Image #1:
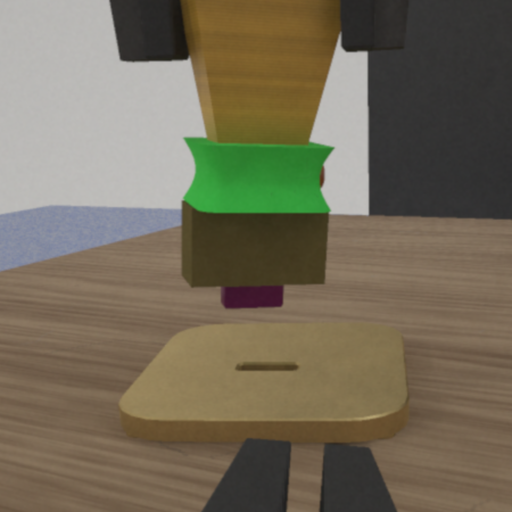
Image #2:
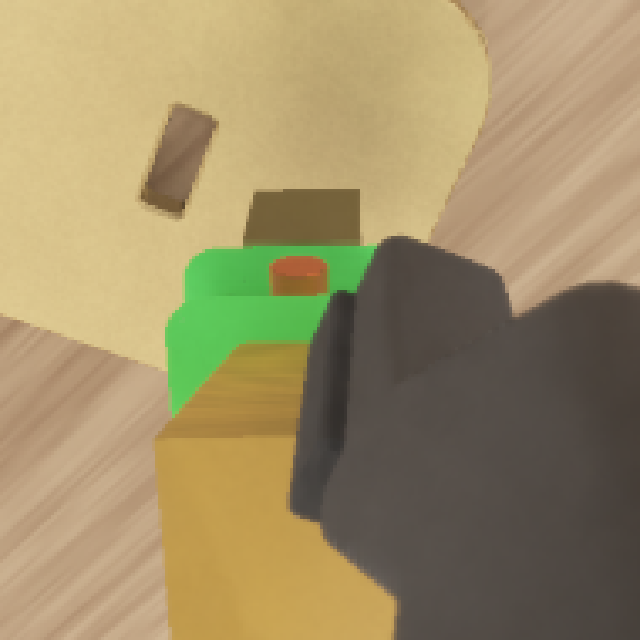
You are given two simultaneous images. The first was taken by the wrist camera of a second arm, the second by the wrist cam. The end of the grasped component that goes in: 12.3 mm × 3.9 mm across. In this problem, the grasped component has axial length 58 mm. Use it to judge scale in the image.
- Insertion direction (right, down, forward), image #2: [-0.02, -0.43, 0.90]
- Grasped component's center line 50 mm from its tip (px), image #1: [260, 43]
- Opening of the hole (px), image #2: [177, 162]
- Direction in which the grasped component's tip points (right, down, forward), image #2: [-0.05, -0.36, 0.93]
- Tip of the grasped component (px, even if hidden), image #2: [313, 288]
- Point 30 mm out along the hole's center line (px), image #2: [128, 272]
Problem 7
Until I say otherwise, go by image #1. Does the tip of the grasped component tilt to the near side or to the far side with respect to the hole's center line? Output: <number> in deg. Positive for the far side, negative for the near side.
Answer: 1
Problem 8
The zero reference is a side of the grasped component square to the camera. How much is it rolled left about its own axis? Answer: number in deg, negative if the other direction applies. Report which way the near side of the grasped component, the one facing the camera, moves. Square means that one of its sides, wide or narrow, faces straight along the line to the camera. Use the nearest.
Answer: -15
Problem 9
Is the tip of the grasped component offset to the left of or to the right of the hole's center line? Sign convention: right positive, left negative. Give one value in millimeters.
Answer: -3
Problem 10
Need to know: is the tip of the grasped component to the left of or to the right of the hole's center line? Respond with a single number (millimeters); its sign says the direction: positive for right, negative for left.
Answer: -3
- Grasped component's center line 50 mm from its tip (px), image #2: [290, 549]
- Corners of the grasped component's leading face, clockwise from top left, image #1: [221, 304], [276, 302], [281, 307], [225, 309]
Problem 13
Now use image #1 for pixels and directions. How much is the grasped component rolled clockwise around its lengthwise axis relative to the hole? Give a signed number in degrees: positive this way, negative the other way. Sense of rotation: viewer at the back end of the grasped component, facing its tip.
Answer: -23
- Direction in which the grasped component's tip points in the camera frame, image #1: [-0.04, 0.95, 0.32]
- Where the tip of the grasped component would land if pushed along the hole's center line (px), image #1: [256, 394]
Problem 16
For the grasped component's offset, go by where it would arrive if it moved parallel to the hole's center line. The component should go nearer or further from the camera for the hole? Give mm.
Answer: Further, 19 mm.
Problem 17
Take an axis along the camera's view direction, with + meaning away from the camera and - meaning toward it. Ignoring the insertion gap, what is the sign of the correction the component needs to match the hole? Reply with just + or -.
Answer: +
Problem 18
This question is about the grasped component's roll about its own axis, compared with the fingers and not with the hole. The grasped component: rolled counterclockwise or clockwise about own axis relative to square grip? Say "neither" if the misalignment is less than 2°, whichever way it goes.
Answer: Counterclockwise
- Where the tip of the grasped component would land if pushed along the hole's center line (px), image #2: [323, 218]
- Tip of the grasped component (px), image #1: [251, 305]
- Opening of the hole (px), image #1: [268, 366]
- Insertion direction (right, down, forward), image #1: [0.04, 0.95, 0.31]
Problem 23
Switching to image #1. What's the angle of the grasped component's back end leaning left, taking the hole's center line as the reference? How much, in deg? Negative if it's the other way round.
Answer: -5
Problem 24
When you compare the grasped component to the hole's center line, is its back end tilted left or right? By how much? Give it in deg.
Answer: Right, 5°
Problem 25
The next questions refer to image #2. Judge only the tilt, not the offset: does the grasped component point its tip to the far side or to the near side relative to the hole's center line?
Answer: Far side
